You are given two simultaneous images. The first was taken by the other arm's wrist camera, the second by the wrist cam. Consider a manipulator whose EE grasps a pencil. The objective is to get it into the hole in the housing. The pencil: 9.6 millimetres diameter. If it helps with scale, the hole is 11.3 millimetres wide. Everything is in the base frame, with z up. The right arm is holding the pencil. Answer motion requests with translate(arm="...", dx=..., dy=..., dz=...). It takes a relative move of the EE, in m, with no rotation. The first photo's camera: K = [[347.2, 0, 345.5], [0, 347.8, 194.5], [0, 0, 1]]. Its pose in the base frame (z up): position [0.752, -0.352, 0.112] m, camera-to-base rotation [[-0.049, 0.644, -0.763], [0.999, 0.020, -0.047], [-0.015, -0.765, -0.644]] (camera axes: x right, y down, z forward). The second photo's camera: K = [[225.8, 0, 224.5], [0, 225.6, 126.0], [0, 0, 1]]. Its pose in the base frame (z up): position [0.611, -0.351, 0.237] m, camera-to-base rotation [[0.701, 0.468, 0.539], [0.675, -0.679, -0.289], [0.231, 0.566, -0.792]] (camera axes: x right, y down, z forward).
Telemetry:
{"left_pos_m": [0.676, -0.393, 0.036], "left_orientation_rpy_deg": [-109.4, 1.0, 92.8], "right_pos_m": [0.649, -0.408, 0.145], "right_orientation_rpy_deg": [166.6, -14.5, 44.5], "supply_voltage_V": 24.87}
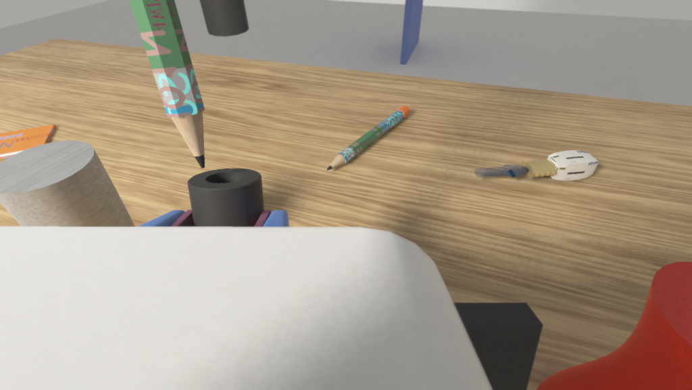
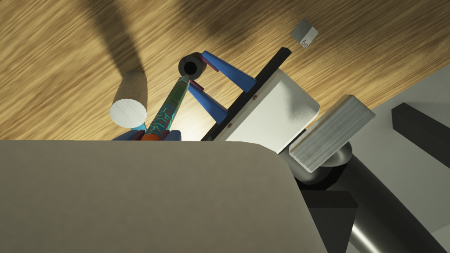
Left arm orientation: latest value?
[-109.4, 1.0, 92.8]
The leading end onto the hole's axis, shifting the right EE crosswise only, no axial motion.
translate(arm="right", dx=-0.002, dy=0.005, dz=-0.001)
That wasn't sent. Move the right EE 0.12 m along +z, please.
translate(arm="right", dx=0.000, dy=0.000, dz=0.120)
